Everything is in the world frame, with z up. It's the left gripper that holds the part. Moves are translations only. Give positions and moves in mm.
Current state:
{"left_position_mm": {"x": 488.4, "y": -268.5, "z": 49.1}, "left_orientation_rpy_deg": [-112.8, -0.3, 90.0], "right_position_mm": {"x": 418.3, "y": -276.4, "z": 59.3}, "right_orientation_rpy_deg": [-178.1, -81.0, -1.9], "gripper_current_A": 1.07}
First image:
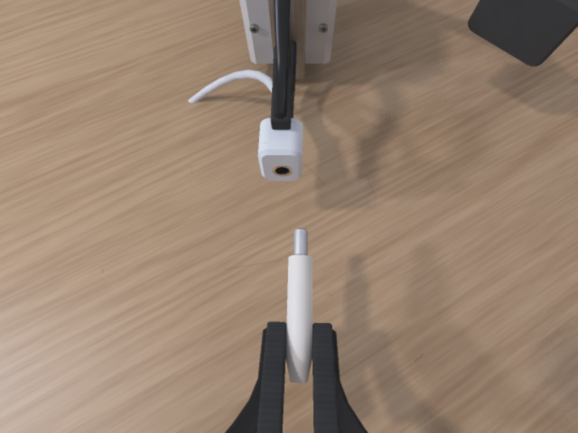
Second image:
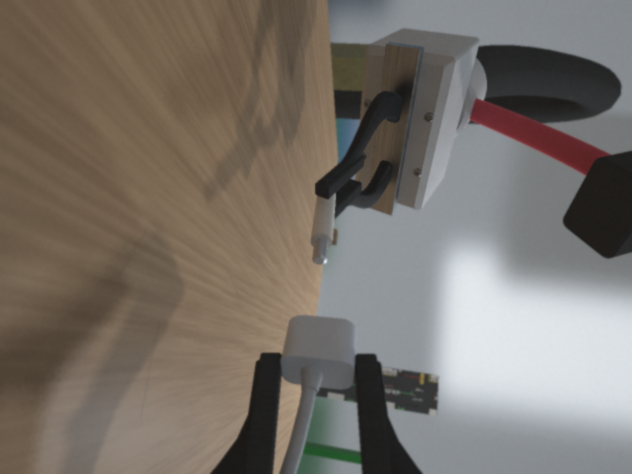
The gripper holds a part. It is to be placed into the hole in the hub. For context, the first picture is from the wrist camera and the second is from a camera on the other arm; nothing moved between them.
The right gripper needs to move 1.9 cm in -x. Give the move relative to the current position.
{"x": -19.0, "y": 0.0, "z": 0.0}
